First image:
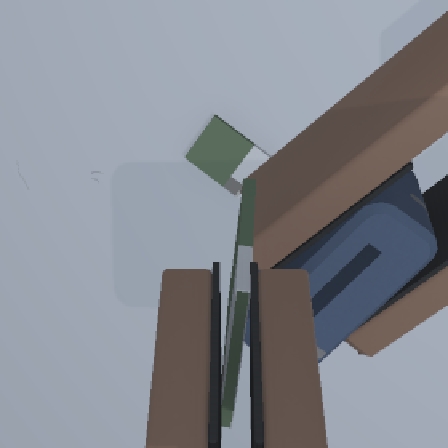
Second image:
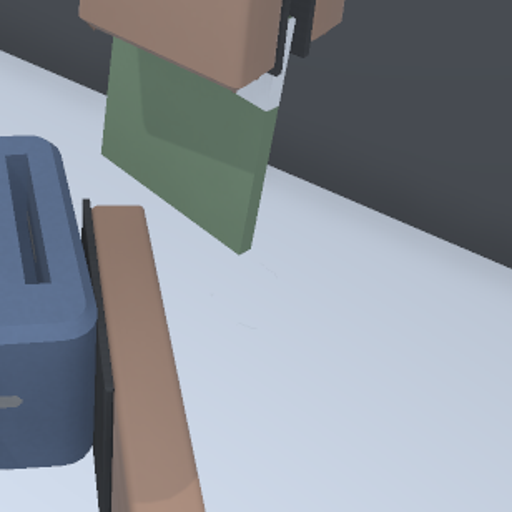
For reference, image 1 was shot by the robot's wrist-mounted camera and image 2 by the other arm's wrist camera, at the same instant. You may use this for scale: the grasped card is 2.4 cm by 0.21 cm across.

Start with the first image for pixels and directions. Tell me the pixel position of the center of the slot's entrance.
[326, 294]

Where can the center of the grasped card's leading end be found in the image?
[241, 240]

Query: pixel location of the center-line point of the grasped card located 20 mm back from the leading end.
[237, 311]

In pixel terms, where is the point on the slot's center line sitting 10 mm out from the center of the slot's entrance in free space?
[331, 331]

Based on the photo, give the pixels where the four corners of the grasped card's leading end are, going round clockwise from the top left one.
[243, 177], [256, 178], [240, 300], [228, 299]

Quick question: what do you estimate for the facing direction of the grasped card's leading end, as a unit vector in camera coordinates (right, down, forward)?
[0.09, -0.40, 0.91]

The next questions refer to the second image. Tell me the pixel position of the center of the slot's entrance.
[26, 214]

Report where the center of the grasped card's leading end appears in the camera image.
[171, 199]

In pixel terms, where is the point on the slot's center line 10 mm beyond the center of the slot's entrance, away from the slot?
[25, 150]

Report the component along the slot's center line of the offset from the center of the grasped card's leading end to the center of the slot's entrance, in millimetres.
0.6 mm

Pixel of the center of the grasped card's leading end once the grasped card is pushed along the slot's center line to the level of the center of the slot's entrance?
[171, 203]

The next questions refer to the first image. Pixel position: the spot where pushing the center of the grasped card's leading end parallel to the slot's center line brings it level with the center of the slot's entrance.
[241, 238]

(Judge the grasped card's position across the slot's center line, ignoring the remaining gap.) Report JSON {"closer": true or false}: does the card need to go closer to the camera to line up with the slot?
{"closer": false}

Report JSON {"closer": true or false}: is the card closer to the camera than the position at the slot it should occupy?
{"closer": true}

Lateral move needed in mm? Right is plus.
13.6 mm

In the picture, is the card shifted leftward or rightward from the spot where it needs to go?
It's shifted leftward.

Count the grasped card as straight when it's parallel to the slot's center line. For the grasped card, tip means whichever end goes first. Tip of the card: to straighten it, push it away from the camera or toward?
Toward

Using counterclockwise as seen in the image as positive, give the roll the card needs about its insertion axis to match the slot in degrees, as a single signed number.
-33

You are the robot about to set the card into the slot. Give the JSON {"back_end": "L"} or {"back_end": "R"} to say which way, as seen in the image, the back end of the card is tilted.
{"back_end": "L"}

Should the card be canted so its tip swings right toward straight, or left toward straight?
Left

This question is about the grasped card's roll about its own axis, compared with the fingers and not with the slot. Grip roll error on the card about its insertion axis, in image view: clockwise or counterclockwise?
clockwise

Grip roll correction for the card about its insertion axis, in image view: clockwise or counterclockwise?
counterclockwise

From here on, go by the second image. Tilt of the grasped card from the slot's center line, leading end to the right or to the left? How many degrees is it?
Left, 3 deg

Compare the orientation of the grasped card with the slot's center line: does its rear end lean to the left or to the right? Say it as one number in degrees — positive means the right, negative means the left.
3
